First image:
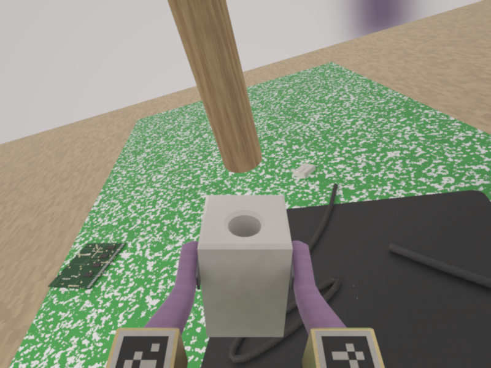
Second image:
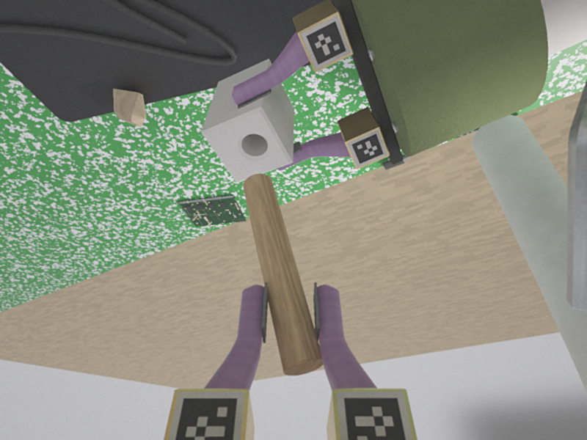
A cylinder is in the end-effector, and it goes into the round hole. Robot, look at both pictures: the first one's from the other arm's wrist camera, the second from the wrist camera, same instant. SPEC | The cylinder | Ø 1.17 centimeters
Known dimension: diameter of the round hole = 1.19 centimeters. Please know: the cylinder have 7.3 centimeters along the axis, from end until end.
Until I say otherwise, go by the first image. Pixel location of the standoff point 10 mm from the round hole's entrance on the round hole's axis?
(244, 200)
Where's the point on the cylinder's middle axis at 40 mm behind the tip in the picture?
(203, 21)
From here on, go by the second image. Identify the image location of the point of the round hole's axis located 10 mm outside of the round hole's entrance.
(252, 160)
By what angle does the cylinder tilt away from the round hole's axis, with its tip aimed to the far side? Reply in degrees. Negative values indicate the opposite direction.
-4.2
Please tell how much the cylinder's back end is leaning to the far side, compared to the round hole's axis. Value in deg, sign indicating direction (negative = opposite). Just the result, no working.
4.2
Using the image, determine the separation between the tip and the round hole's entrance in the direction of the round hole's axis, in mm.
28 mm
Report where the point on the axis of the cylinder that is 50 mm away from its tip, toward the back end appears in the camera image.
(285, 295)
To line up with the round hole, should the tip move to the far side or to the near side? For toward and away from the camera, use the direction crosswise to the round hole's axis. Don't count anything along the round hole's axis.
far side
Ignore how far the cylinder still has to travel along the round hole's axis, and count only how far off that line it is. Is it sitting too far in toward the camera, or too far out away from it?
Too far in toward the camera
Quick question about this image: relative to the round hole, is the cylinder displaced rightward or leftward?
It's displaced rightward.
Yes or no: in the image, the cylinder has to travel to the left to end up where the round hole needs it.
Yes
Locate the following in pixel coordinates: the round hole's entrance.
(254, 147)
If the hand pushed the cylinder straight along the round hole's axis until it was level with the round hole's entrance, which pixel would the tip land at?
(263, 144)
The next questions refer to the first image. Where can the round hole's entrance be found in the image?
(244, 222)
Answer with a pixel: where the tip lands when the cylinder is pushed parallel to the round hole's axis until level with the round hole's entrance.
(243, 230)
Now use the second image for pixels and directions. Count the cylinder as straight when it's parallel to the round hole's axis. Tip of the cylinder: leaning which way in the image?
Left
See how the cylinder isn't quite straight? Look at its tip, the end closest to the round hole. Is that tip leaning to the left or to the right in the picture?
Left
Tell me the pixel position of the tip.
(257, 184)
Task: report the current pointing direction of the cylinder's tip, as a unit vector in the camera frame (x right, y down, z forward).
[-0.23, -0.75, 0.62]
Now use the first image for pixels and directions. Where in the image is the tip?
(242, 159)
